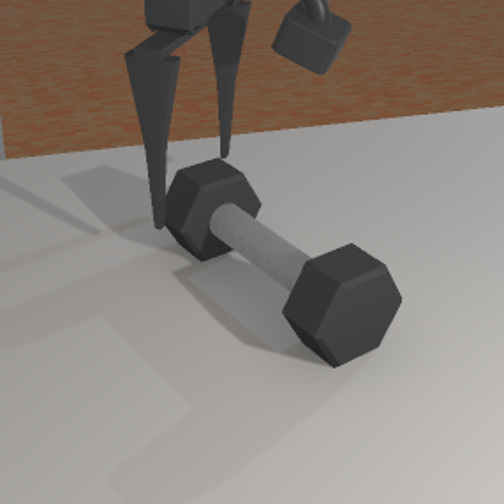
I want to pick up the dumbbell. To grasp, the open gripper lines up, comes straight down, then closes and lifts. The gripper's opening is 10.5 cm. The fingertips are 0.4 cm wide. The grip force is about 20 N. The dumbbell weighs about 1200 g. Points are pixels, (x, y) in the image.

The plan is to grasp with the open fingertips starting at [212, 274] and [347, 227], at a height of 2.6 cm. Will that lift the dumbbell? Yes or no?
Yes
